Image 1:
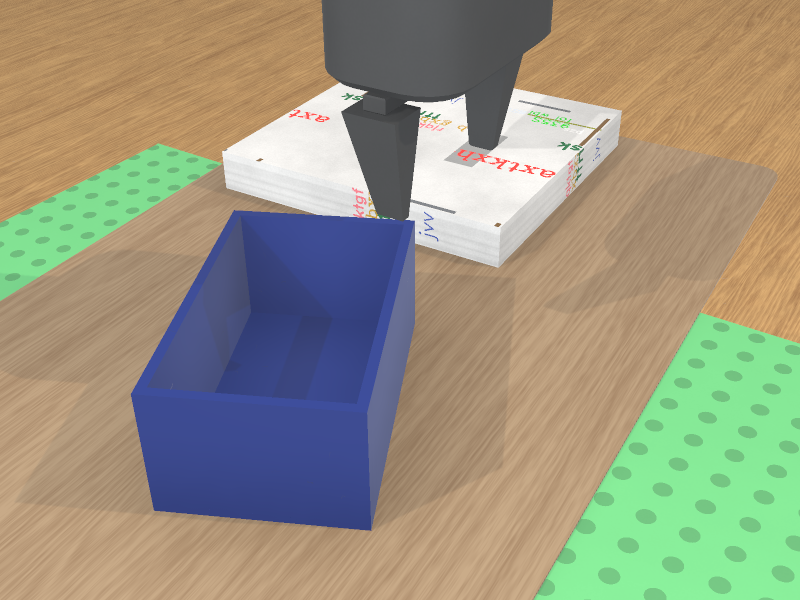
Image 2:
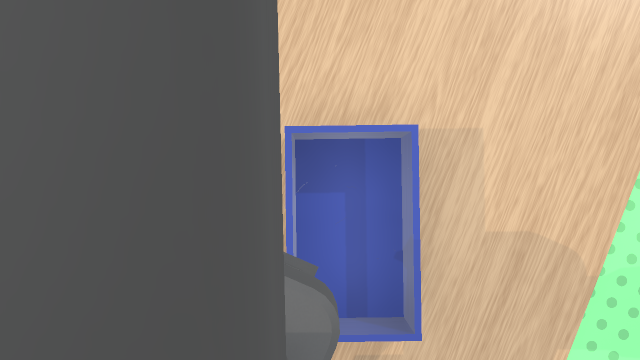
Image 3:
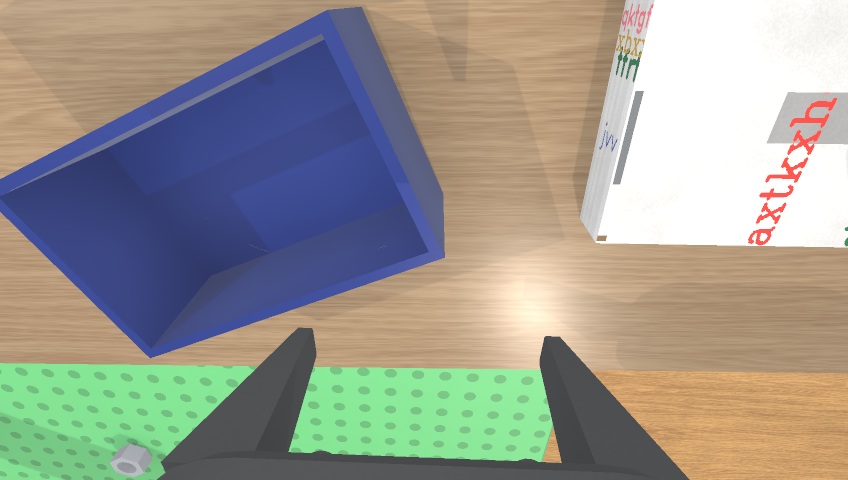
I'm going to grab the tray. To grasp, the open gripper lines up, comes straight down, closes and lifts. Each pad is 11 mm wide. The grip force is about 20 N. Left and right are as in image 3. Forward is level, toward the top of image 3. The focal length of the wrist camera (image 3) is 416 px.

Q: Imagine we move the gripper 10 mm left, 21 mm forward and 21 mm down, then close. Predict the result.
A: The fingers miss it, and close on air.

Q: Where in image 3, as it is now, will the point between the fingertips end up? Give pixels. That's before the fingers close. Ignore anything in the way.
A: (397, 247)
